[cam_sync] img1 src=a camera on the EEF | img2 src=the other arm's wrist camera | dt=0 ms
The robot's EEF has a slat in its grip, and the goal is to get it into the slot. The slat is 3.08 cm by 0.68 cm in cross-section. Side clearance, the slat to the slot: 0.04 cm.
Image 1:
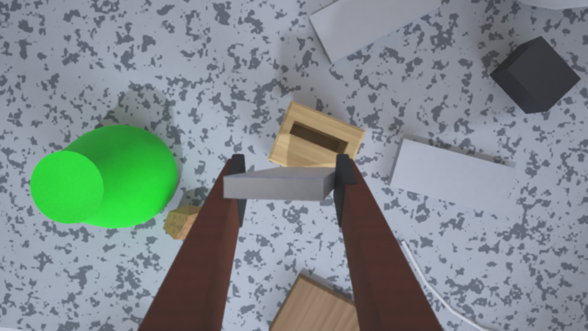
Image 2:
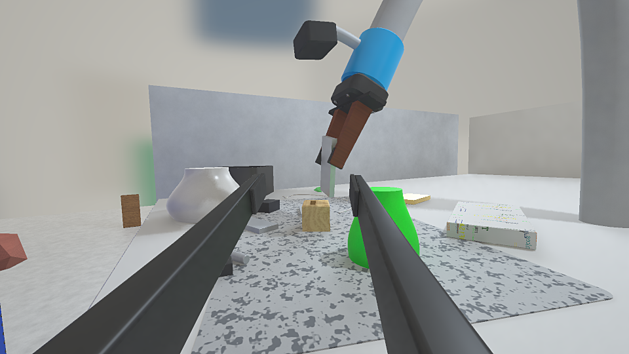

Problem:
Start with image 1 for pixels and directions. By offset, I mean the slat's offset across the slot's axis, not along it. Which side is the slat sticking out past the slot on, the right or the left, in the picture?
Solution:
left

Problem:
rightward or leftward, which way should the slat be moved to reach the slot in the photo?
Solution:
rightward

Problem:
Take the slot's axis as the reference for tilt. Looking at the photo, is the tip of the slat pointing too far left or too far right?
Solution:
It's pointing too far right.

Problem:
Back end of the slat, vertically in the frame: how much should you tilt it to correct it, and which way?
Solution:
1.8°, down

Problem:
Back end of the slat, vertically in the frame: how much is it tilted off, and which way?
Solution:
1.8°, up

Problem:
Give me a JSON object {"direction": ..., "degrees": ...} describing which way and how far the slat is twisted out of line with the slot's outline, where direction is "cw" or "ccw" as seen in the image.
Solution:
{"direction": "ccw", "degrees": 22.0}

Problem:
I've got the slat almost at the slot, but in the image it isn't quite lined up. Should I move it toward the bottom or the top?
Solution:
top

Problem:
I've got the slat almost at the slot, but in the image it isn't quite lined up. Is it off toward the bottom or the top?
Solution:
bottom
